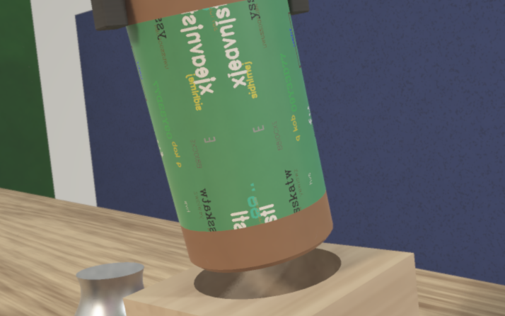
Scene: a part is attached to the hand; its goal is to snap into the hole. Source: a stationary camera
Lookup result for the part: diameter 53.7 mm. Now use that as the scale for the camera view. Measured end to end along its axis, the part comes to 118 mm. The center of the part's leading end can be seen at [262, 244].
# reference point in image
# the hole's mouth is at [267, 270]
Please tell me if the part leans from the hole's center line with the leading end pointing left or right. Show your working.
Leading end at [262, 244]
50 mm back along its center line: [230, 111]
If it were straight, that would be at [242, 108]
The difference has a component of 11.7 px left
At about 2.88 px/mm, that's 11.7 / 2.88 = 4.1 mm
Its tail end leans asin(4.1 / 50) = 5° that way, so its leading end points right
So: Right
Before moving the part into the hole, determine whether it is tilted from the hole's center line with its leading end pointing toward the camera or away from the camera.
Away
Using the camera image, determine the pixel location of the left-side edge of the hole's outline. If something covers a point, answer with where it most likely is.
[193, 281]
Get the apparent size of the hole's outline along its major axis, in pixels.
149 px
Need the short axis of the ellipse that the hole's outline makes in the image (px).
48 px
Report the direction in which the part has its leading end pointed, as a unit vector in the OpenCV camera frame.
[0.20, 0.94, 0.29]
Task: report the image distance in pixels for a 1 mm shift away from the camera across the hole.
0.9
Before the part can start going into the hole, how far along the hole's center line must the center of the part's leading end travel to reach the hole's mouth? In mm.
10.6 mm
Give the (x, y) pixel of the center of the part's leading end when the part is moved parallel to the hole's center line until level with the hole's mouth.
[266, 271]
